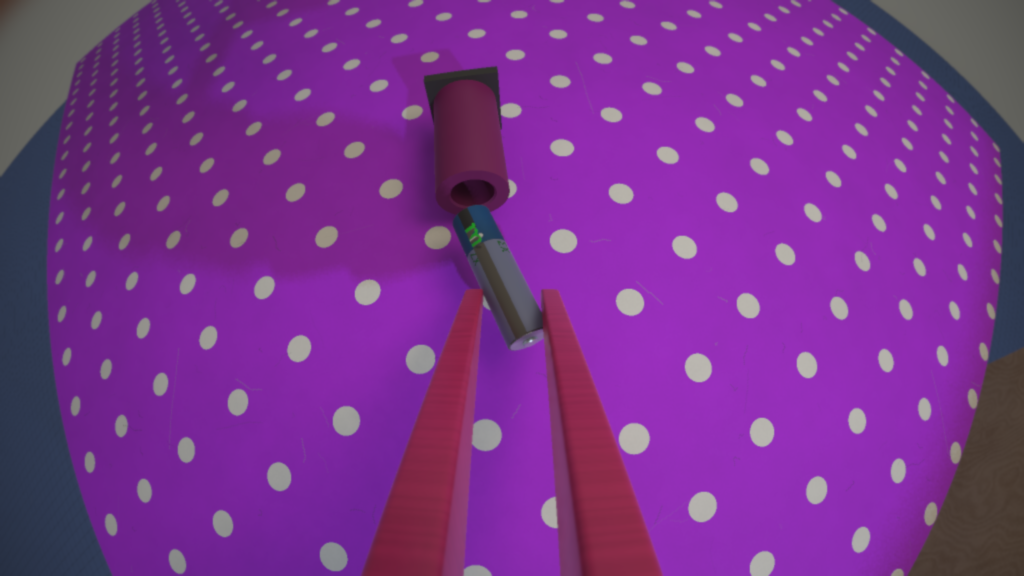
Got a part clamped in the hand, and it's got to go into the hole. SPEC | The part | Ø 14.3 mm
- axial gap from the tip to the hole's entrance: 12.3 mm
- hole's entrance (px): (472, 194)
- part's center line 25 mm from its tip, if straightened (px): (476, 280)
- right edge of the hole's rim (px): (494, 192)
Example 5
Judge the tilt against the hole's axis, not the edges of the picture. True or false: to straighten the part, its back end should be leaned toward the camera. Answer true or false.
false
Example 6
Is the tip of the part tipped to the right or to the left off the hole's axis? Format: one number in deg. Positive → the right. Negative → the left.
-16.7
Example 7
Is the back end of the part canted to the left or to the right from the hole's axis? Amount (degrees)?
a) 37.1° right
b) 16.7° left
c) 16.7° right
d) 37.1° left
c
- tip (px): (470, 217)
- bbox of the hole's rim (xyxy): [450, 180, 494, 207]
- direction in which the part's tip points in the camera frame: [-0.40, -0.82, 0.40]
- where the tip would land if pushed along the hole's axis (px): (468, 190)
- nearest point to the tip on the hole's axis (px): (475, 221)
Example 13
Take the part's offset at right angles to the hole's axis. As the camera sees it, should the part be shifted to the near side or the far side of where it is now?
the far side
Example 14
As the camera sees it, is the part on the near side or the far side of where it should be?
the near side
